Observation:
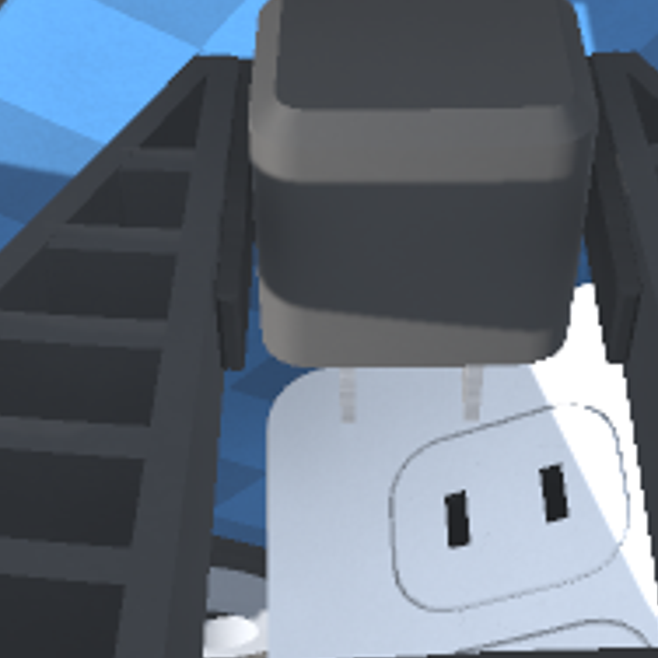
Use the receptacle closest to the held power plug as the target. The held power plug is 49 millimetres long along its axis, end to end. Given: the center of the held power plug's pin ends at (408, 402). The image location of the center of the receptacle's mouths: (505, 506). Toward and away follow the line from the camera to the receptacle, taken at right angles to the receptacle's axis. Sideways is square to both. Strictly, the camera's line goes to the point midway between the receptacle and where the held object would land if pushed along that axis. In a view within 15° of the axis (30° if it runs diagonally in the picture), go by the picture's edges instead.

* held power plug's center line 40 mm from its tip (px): (419, 126)
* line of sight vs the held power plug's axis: 38 degrees
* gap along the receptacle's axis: 31 mm
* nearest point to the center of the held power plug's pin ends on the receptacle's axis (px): (389, 411)
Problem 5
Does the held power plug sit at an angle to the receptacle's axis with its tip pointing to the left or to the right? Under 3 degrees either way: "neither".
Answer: left
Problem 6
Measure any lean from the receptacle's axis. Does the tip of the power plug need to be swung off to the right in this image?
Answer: Yes.
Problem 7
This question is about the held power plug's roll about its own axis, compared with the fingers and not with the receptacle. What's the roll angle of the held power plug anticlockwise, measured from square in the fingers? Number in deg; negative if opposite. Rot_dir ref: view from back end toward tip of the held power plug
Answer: 0
